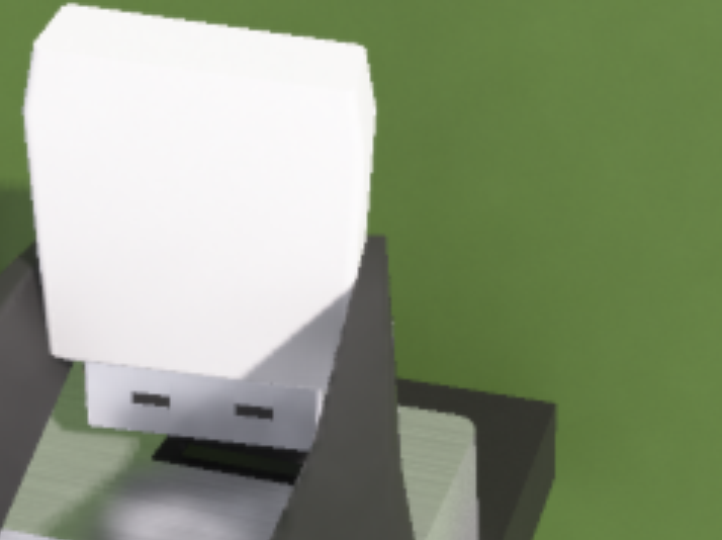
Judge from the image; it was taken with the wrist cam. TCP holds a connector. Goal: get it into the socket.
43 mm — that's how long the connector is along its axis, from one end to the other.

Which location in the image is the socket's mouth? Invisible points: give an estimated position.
[265, 458]
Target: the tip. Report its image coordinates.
[209, 420]
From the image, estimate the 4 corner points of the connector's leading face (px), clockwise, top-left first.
[104, 388], [325, 414], [317, 453], [87, 426]
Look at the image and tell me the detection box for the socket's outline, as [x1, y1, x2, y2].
[149, 422, 380, 497]
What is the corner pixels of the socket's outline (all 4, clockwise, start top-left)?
[177, 422], [380, 457], [359, 497], [149, 459]
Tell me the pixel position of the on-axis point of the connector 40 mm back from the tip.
[206, 81]
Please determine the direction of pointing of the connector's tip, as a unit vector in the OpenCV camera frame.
[-0.14, 0.78, 0.61]
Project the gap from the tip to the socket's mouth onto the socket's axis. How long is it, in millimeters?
4.1 mm
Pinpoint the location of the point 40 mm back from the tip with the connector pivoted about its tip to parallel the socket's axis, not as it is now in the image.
[144, 72]
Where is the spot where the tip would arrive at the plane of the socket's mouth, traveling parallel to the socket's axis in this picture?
[215, 449]
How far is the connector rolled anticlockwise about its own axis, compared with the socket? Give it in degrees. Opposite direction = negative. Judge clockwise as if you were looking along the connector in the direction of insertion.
+13.9
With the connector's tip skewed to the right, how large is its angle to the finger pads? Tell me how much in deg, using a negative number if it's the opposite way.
-8.2
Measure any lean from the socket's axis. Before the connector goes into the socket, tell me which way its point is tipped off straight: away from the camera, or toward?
Away
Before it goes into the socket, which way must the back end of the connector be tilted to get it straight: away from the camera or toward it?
The back end must be tilted 3.6° away from the camera.
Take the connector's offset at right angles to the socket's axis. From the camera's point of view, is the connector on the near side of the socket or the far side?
The far side.
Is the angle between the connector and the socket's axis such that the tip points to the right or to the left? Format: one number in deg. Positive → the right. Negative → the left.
-7.5
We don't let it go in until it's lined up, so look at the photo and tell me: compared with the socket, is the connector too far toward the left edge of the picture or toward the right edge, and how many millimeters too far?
Toward the left edge, 5.1 mm
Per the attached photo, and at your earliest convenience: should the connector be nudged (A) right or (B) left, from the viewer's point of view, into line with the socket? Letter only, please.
A
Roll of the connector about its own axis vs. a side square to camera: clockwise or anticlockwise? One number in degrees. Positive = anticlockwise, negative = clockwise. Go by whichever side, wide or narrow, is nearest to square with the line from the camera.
-12.0
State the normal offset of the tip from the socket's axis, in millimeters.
6.0 mm
